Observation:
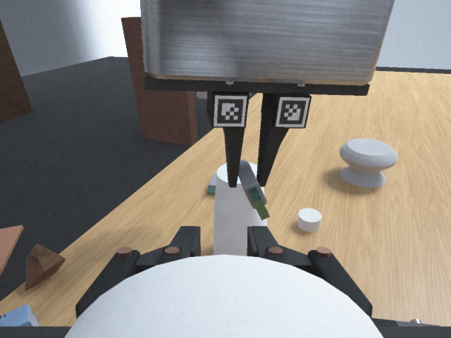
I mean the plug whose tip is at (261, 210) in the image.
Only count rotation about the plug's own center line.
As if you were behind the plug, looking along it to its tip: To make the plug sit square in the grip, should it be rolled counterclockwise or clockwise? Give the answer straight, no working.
counterclockwise
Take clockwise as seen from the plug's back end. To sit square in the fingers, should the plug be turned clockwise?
no
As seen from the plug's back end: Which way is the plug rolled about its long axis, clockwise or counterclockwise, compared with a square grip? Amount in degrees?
28° clockwise
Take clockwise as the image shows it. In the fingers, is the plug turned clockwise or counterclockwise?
counterclockwise
